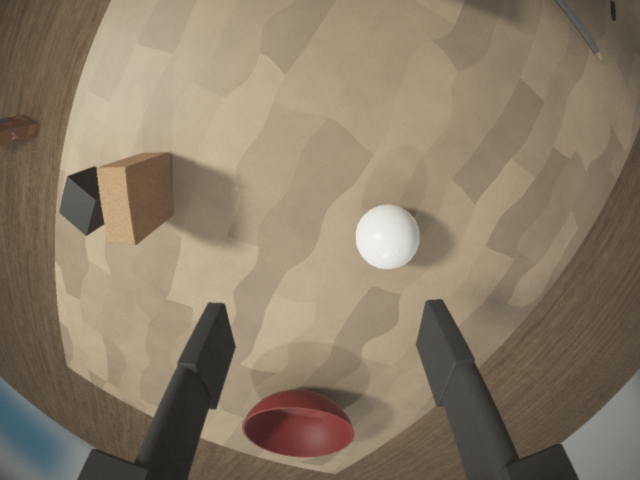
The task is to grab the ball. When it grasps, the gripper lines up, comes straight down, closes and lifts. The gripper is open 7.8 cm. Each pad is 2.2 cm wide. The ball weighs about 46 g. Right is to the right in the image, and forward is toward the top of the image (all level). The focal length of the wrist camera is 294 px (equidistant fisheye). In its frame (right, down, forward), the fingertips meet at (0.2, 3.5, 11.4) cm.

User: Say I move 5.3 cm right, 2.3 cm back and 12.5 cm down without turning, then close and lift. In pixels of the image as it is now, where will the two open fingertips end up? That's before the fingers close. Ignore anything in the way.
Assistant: (341, 246) and (432, 245)

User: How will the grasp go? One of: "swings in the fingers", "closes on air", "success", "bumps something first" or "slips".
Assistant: success

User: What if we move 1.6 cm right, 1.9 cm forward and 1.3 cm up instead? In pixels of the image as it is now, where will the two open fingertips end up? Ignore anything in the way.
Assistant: (256, 310) and (477, 302)

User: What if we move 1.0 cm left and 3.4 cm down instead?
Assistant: (229, 282) and (382, 281)

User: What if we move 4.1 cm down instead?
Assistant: (251, 276) and (398, 274)

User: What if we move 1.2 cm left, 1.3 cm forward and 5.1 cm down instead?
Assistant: (230, 245) and (374, 243)

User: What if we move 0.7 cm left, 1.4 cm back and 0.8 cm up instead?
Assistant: (217, 362) and (402, 363)

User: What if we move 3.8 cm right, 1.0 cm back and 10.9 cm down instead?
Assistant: (322, 240) and (423, 238)

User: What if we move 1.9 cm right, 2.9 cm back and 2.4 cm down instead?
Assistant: (286, 339) and (431, 334)

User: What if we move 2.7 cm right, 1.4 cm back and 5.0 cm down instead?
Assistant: (303, 289) and (436, 285)
